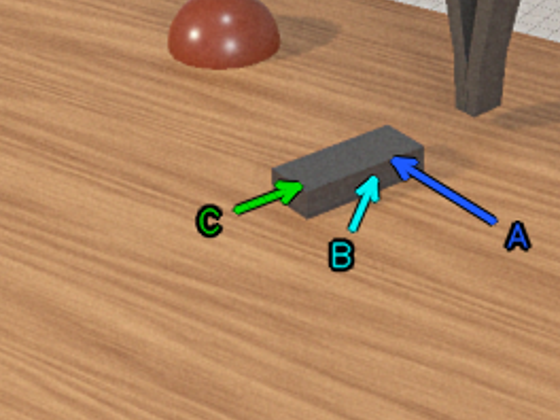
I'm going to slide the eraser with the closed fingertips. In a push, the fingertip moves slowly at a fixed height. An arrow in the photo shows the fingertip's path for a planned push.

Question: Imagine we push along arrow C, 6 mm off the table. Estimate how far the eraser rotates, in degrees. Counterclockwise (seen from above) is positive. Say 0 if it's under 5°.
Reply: 0
